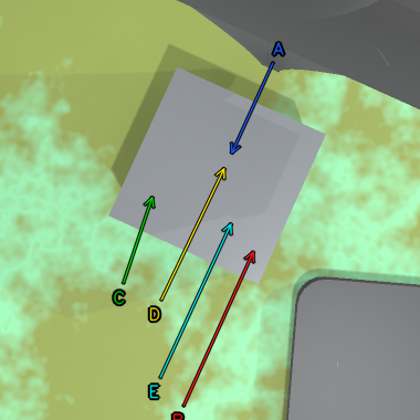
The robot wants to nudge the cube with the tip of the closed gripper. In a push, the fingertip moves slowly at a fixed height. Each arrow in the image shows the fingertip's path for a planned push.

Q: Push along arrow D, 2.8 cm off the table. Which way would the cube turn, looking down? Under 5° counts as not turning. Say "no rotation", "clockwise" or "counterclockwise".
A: no rotation
